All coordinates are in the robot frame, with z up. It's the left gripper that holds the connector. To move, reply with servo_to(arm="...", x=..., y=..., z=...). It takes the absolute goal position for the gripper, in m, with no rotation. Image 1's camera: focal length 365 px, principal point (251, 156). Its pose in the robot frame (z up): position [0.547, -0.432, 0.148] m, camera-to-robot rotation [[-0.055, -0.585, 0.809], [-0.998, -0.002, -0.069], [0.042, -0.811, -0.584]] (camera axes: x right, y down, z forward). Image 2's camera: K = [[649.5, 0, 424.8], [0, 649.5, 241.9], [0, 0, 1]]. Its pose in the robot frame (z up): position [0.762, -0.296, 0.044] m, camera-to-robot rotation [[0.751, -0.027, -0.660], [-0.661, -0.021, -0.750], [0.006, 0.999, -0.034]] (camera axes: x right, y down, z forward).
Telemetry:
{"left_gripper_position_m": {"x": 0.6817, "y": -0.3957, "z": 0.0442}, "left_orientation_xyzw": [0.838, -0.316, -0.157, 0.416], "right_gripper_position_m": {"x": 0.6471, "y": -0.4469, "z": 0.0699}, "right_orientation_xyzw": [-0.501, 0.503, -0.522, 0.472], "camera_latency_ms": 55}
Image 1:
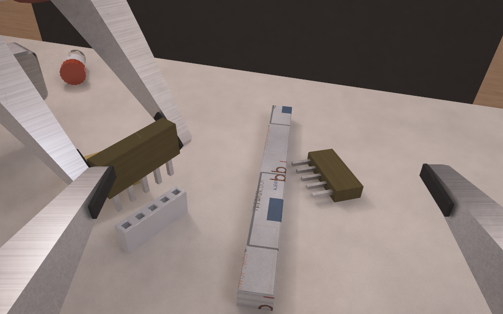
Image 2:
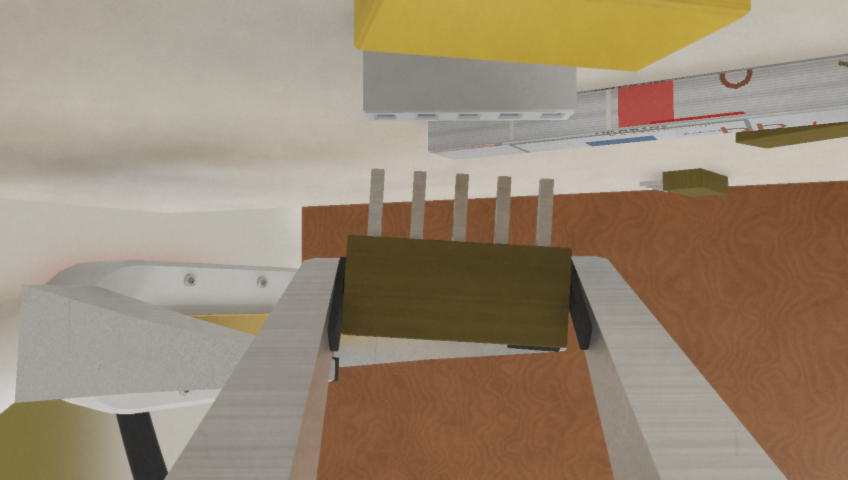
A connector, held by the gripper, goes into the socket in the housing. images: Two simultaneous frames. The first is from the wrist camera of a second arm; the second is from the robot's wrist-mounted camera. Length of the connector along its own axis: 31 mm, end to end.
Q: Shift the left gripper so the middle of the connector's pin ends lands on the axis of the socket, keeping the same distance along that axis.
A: servo_to(arm="left", x=0.6821, y=-0.3973, z=0.0442)
